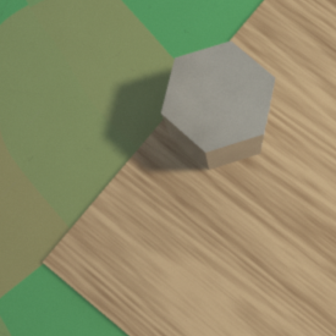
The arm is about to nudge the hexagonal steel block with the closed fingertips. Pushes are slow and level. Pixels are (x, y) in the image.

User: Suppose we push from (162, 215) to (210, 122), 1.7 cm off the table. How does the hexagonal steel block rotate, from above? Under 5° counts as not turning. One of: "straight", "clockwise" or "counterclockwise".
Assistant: straight
